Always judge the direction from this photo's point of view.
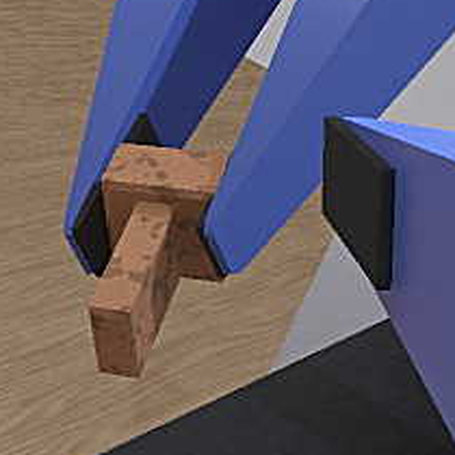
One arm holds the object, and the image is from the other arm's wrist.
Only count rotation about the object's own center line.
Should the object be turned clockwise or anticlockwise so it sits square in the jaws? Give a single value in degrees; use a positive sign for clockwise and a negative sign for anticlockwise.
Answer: -15
